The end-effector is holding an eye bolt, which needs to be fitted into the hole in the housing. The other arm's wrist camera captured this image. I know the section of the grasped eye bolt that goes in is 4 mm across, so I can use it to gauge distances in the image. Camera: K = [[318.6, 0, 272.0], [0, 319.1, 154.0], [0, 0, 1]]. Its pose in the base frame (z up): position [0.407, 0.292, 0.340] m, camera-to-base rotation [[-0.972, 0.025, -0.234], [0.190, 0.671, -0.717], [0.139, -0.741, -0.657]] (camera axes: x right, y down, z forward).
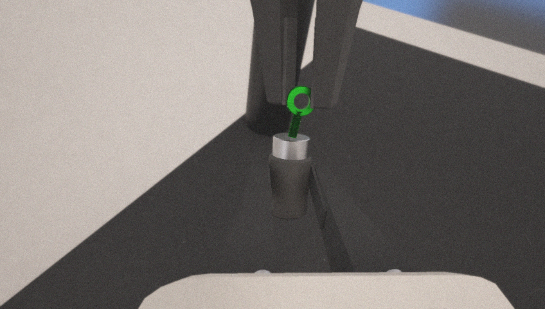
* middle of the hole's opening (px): [291, 136]
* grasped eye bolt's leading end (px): [292, 136]
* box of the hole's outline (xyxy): [286, 135, 297, 137]
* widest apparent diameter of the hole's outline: 11 px
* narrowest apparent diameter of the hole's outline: 2 px
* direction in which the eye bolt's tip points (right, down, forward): [-0.23, 0.94, 0.26]
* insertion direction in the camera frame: [-0.05, 0.96, 0.27]
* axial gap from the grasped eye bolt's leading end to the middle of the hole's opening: 3.5 mm
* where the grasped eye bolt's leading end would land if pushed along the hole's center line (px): [291, 144]
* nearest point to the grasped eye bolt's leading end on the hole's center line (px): [292, 129]
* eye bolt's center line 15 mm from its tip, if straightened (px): [294, 100]

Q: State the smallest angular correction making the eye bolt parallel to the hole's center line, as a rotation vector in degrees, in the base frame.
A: [2, 9, 4]

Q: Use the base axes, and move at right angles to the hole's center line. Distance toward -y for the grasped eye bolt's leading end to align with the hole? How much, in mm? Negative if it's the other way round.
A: 14.2

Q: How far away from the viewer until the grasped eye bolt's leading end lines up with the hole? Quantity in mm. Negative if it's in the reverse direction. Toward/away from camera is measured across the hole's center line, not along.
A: 16.5

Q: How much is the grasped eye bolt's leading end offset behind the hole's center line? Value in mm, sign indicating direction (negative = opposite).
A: -16.5

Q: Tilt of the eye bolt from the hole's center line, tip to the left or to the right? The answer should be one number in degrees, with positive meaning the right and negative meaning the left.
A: -10

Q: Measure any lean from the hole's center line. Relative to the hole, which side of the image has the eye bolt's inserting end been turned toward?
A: Left

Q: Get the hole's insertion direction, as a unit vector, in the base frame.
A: [0.01, 0.44, -0.90]
